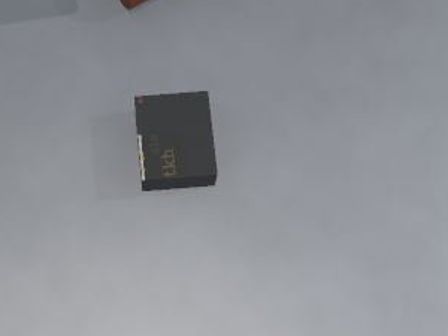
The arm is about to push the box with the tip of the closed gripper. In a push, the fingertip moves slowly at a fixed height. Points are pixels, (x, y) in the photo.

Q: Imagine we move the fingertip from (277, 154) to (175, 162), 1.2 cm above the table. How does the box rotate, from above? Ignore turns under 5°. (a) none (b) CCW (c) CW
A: c

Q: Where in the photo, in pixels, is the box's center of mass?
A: (174, 141)

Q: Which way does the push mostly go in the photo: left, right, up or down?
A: left
